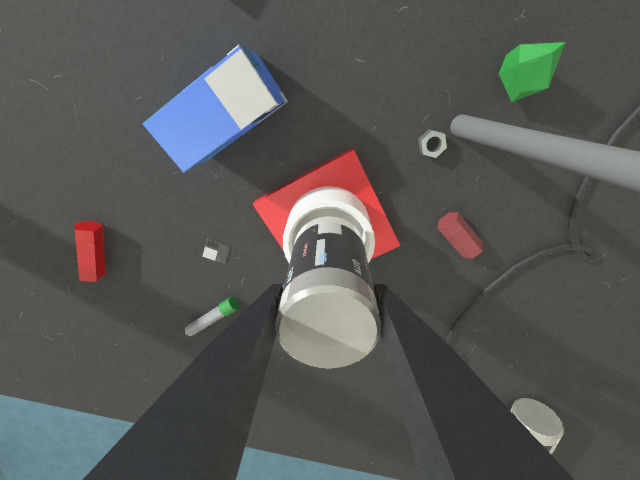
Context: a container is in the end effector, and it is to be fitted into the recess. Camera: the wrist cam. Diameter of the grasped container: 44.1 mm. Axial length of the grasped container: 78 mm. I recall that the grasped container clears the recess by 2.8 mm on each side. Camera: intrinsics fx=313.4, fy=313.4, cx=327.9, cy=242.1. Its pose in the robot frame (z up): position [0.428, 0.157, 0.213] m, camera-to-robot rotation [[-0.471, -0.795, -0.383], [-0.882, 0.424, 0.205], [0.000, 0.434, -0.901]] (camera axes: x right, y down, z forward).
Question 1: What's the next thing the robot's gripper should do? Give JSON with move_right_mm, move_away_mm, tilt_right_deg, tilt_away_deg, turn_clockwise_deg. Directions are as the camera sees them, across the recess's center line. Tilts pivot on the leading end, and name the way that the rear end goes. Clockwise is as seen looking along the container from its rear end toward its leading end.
{"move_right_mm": -0.2, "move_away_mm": 1.9, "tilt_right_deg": 0, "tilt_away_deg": 0, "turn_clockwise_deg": 0}
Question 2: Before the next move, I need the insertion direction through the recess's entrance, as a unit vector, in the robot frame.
[0.00, 0.00, -1.00]
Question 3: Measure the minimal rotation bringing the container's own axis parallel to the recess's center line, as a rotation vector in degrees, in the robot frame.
[0, 0, 0]
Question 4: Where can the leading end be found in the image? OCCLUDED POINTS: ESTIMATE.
(329, 247)
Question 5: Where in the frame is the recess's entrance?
(328, 245)
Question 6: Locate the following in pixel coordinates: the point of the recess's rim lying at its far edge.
(328, 277)
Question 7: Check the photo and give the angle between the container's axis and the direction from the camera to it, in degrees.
27
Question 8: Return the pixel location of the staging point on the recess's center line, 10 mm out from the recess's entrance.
(328, 252)
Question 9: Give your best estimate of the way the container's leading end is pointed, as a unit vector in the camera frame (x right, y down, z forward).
[0.01, -0.43, 0.90]
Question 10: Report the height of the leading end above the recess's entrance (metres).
0.0078
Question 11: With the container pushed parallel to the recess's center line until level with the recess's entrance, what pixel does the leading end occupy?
(329, 242)
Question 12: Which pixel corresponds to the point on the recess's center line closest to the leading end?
(328, 250)
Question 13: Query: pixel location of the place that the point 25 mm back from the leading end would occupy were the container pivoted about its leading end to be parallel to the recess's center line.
(329, 267)
